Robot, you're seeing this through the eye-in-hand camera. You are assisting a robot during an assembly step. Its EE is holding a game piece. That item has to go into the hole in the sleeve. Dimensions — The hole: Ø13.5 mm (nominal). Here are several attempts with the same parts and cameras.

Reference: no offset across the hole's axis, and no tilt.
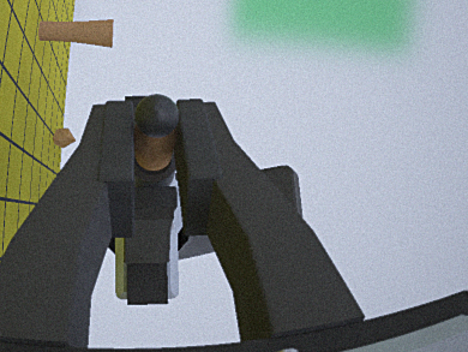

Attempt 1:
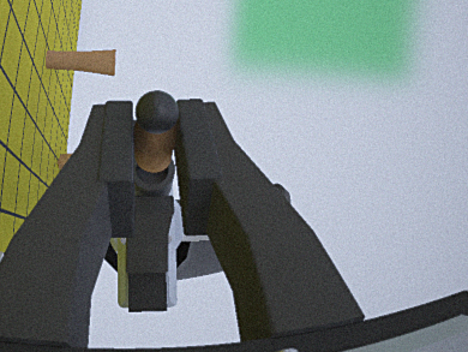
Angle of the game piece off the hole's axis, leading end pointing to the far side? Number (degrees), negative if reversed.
2

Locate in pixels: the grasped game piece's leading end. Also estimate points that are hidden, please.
(153, 154)

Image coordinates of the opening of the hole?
(152, 168)

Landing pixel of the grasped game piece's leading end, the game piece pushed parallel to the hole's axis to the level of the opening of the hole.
(152, 176)

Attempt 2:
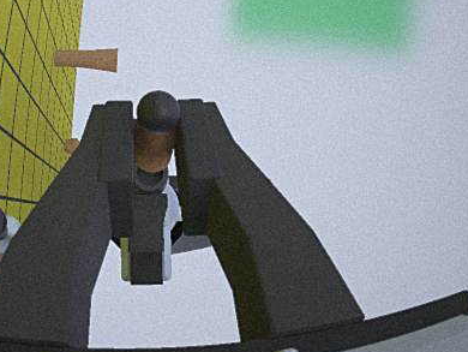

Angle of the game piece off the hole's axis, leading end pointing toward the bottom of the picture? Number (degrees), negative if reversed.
3

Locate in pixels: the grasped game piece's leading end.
(152, 154)

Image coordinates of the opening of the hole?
(150, 172)

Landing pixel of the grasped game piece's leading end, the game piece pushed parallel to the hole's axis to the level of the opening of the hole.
(149, 189)

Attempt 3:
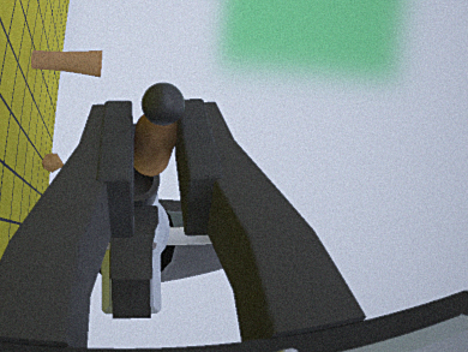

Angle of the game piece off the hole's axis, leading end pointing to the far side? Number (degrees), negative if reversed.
-5

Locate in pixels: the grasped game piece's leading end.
(150, 158)

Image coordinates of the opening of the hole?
(136, 178)

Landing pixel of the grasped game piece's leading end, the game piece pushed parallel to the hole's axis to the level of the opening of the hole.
(147, 178)

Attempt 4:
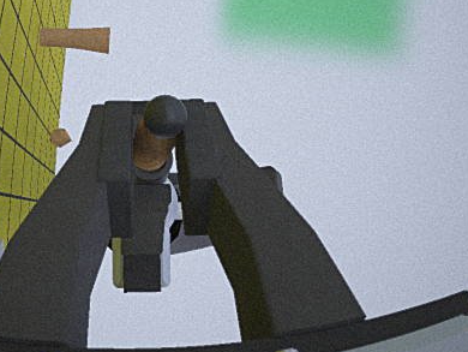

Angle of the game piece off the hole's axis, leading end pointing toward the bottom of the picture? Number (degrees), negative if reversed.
0

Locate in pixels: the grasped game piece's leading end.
(148, 152)

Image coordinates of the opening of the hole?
(150, 158)

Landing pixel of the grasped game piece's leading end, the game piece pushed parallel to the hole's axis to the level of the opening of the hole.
(145, 170)

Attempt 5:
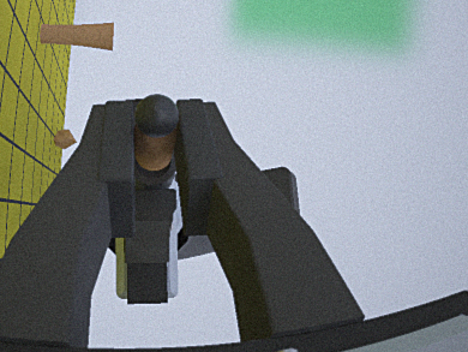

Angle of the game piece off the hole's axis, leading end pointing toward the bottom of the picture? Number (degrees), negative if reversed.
0

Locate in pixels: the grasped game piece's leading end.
(153, 152)

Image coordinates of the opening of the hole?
(152, 160)

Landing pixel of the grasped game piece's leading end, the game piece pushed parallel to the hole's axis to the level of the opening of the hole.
(152, 160)

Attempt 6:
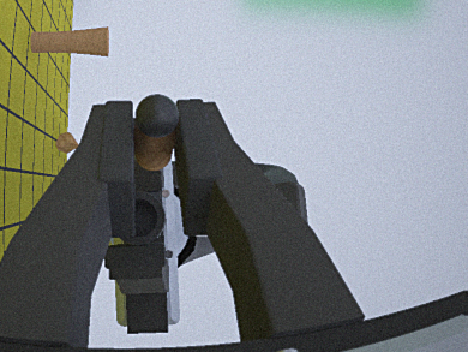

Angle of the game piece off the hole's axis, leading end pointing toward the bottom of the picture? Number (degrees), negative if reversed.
4

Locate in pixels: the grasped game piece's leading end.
(153, 152)

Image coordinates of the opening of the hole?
(137, 218)

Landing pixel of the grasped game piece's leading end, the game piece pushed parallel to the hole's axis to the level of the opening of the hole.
(153, 154)

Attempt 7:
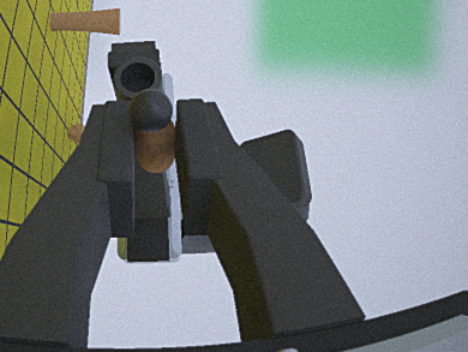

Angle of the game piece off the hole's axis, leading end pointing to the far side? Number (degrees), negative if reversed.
1

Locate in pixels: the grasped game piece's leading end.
(156, 155)

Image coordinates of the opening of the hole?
(137, 77)

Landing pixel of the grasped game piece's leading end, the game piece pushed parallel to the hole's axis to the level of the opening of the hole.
(156, 156)
